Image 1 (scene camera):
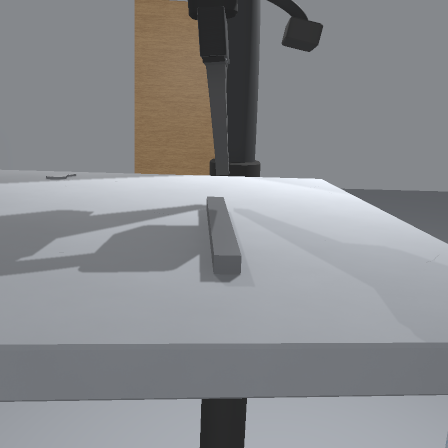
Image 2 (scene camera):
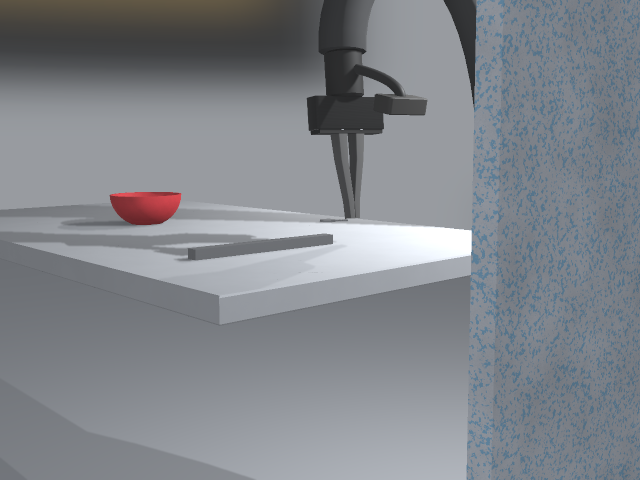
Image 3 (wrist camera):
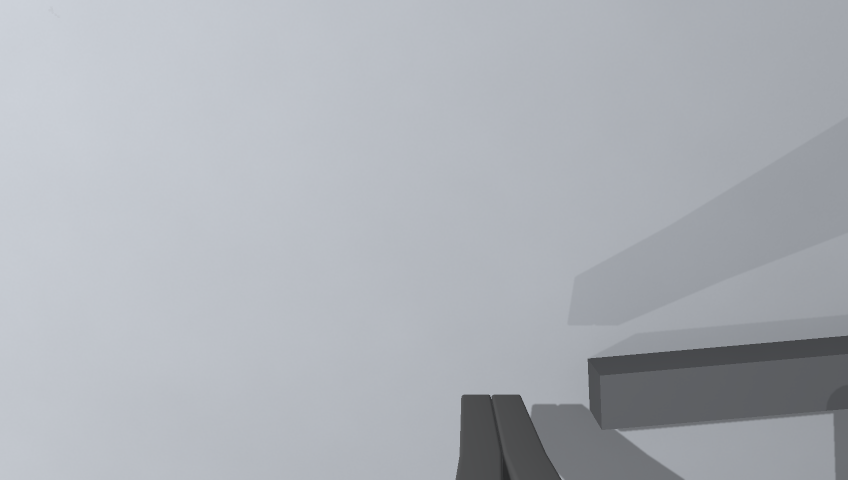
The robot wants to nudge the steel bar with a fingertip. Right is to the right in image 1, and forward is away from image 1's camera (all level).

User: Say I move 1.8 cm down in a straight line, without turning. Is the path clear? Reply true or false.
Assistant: true
